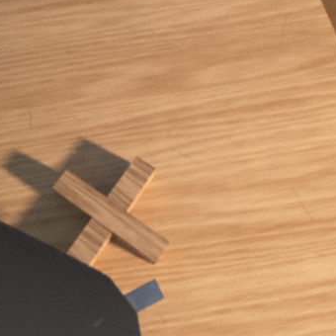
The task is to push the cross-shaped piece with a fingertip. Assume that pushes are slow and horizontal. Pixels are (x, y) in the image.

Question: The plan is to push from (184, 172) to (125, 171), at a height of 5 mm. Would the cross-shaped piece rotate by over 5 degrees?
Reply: Yes.
